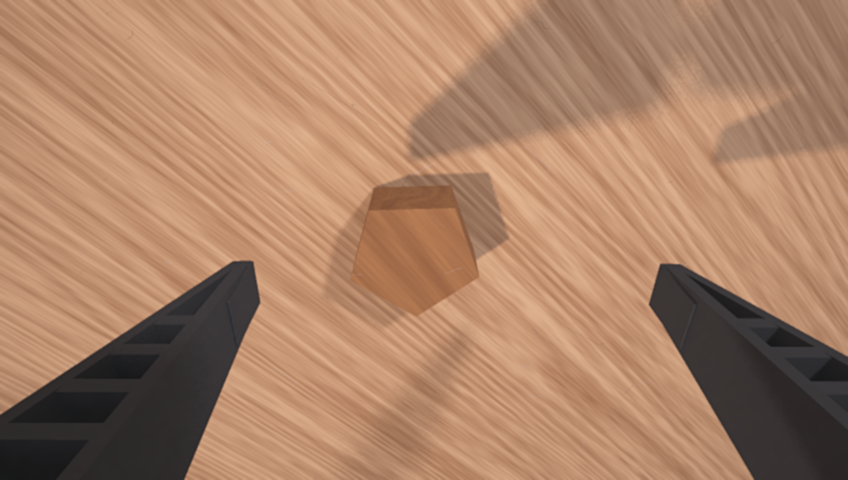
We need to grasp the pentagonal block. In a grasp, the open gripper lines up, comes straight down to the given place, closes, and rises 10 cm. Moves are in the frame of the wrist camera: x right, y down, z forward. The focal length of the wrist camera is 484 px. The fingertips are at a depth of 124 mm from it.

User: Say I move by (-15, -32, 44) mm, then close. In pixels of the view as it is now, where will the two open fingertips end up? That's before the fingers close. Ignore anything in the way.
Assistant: (257, 178) and (550, 180)

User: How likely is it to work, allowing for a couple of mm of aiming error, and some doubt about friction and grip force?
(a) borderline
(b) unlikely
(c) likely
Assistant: b

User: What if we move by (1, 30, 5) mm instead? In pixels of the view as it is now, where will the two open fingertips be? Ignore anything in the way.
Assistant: (269, 394) and (650, 395)
